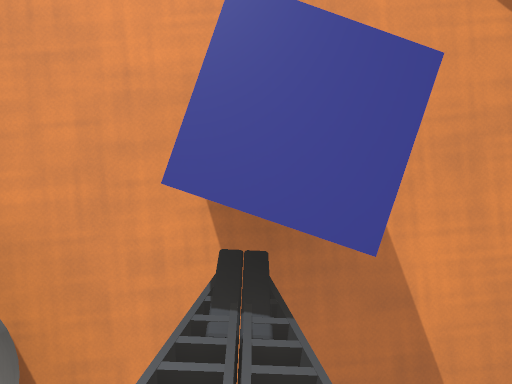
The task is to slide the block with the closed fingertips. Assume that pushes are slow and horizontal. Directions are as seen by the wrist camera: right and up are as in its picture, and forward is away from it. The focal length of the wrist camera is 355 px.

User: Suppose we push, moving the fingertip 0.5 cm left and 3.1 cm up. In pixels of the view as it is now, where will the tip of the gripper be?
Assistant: [225, 178]

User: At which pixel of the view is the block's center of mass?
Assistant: [285, 142]

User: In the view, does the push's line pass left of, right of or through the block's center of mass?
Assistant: Left of it

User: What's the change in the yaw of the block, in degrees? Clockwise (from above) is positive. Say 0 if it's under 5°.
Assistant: 22
